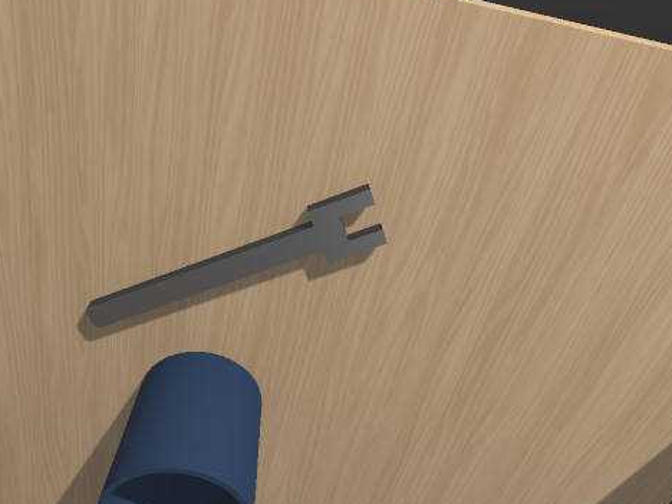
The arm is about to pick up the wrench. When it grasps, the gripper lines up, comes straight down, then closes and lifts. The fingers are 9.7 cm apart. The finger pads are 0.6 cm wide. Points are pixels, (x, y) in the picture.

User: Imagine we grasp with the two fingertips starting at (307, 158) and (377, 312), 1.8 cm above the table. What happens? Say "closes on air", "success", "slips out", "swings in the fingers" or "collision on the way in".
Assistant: closes on air
